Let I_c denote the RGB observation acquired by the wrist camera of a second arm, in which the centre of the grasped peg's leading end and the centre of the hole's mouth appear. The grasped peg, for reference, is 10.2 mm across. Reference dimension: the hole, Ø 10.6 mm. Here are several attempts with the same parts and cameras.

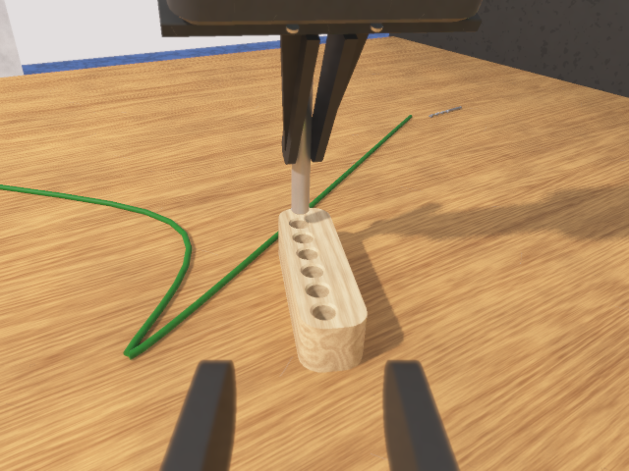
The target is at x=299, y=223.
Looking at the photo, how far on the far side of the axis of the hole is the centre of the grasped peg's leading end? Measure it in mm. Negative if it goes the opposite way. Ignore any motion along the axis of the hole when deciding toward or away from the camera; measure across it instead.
0
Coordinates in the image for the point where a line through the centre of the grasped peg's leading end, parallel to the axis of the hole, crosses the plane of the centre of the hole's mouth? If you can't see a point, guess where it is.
x=299, y=223
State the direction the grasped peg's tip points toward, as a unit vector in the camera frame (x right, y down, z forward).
[-0.03, 0.85, 0.53]

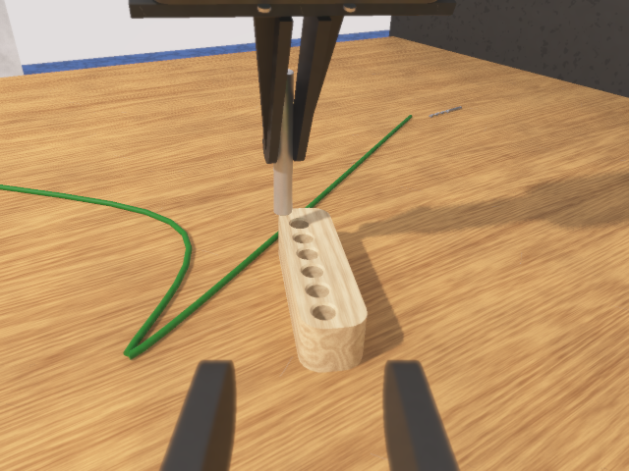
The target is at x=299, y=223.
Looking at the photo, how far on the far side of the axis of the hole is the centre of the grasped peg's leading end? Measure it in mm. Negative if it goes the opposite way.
-6
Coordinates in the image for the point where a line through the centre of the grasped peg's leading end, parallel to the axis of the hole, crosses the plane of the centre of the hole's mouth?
x=282, y=227
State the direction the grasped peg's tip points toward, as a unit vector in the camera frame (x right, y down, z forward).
[-0.03, 0.85, 0.53]

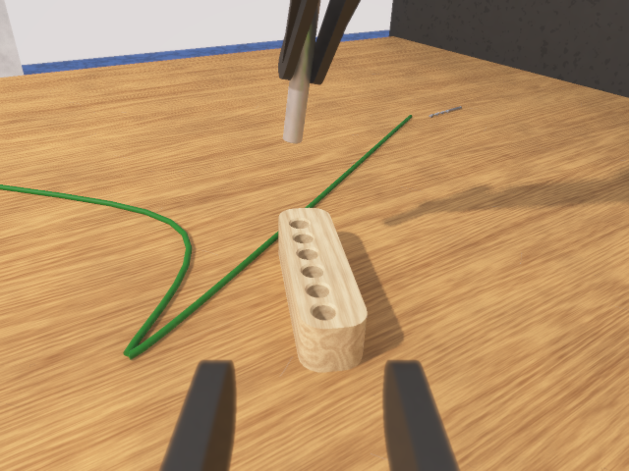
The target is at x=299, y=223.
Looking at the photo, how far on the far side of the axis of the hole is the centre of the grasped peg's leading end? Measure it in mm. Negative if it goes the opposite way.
-1
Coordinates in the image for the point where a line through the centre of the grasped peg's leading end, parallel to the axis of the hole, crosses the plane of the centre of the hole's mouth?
x=291, y=224
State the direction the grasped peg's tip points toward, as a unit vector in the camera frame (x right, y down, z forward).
[-0.13, 0.86, 0.50]

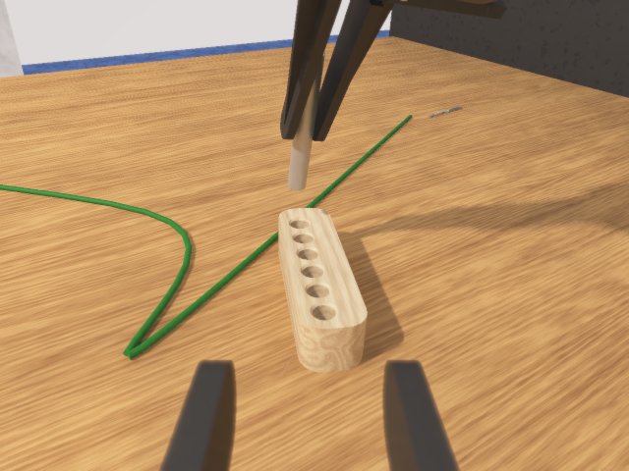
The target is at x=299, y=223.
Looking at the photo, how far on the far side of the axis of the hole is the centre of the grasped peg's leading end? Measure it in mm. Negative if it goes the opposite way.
+1
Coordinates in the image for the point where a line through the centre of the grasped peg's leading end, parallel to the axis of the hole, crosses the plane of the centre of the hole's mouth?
x=295, y=221
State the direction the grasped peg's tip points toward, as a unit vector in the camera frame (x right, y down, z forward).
[-0.12, 0.73, 0.67]

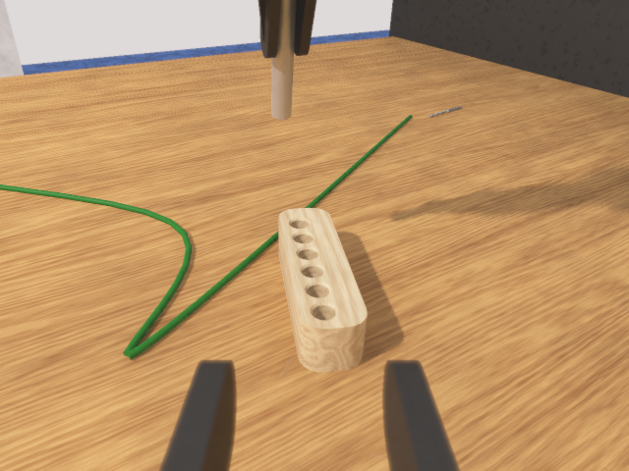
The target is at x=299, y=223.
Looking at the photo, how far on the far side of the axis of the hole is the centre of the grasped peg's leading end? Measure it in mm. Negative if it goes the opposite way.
-3
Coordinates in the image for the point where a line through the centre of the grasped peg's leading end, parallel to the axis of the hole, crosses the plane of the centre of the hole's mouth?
x=281, y=225
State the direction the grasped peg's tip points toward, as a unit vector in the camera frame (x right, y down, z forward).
[-0.06, 0.74, 0.67]

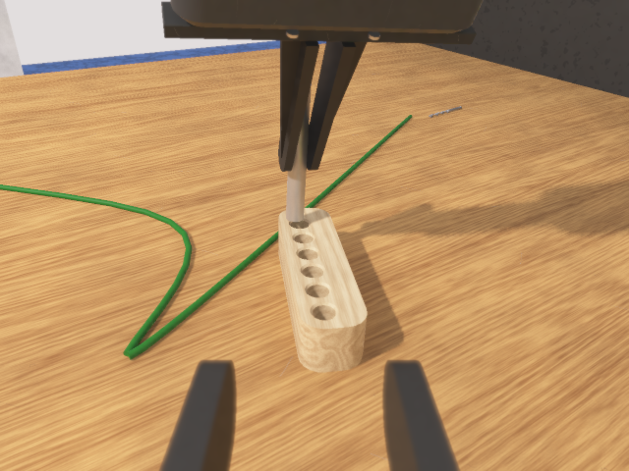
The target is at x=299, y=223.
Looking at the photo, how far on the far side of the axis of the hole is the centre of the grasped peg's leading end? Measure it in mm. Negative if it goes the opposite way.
-1
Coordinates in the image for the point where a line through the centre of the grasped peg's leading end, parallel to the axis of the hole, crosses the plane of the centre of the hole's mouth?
x=294, y=223
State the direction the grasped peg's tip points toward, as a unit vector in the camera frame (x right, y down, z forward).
[-0.06, 0.87, 0.49]

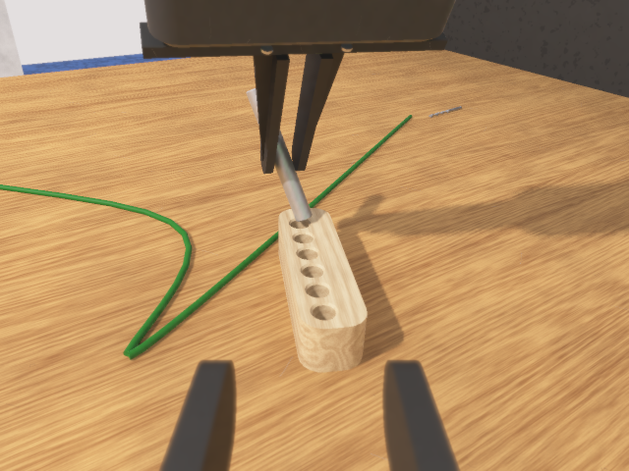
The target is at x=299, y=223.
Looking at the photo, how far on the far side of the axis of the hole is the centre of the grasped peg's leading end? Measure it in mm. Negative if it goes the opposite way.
+2
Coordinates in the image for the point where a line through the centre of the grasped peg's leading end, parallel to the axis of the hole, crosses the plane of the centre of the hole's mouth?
x=304, y=221
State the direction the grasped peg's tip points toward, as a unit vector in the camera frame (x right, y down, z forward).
[0.35, 0.89, 0.28]

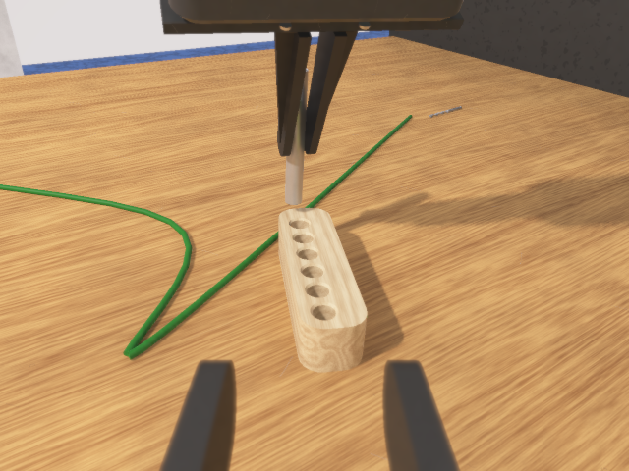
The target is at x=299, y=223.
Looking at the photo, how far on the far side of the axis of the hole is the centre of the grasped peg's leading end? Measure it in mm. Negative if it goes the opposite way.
+14
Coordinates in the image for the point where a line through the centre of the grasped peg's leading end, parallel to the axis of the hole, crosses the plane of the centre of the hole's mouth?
x=293, y=211
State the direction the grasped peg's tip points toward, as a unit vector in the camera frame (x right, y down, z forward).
[-0.05, 0.87, 0.49]
